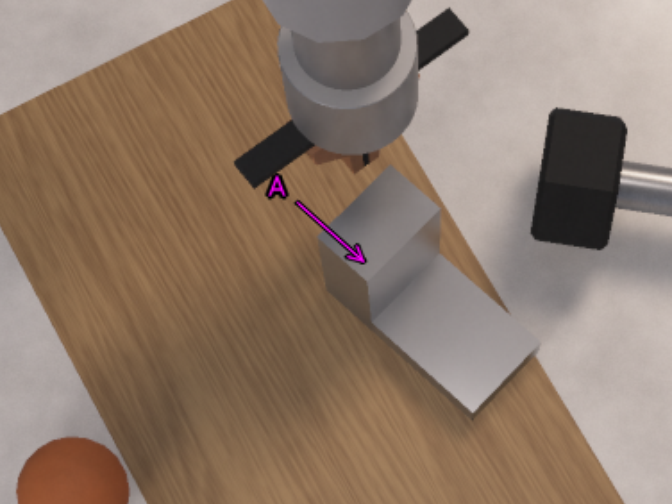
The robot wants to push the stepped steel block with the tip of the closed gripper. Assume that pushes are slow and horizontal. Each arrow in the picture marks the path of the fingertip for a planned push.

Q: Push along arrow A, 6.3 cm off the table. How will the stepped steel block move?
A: It slides, and turns counterclockwise by about 10° (seen from above).
